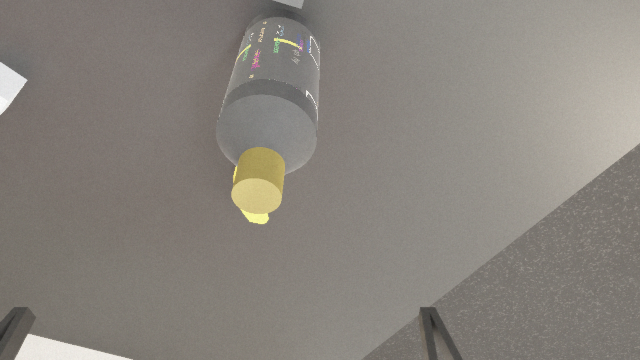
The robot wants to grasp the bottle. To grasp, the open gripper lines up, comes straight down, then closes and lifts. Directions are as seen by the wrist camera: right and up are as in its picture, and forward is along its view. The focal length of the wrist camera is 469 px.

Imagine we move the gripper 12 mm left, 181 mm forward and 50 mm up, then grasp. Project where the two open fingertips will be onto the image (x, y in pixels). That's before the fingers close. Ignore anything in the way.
(188, 151) and (338, 150)

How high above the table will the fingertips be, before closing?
137 mm

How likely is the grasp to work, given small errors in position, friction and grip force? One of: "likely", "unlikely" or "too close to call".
likely

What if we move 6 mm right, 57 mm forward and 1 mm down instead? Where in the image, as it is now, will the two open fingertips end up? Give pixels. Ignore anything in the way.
(142, 270) and (401, 270)

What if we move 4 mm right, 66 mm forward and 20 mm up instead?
(146, 214) and (392, 212)

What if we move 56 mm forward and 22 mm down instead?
(125, 330) and (386, 330)

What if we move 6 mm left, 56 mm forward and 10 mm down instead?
(110, 296) and (370, 296)

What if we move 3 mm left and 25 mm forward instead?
(73, 288) and (390, 288)
